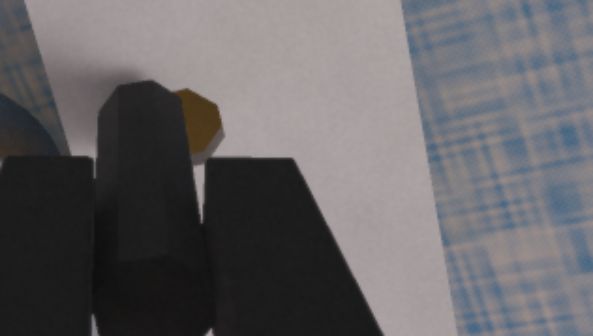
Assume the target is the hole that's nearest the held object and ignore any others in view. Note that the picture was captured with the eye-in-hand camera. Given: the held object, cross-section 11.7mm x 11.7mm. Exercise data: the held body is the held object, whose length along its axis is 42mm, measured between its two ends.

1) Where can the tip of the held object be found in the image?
x=142, y=120
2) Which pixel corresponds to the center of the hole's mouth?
x=179, y=130
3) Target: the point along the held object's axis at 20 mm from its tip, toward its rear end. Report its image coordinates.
x=146, y=192
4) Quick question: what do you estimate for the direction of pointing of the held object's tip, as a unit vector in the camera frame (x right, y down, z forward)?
[0.00, -0.31, 0.95]
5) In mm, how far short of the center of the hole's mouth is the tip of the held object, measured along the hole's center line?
2.8 mm
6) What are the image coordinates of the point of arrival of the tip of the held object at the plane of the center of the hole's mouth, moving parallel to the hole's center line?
x=142, y=111
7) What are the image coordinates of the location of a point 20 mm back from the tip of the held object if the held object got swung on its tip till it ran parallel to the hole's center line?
x=146, y=192
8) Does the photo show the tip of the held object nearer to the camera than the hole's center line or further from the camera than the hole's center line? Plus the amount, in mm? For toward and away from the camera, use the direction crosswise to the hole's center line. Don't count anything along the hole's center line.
3.5 mm nearer
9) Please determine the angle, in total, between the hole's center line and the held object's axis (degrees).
0
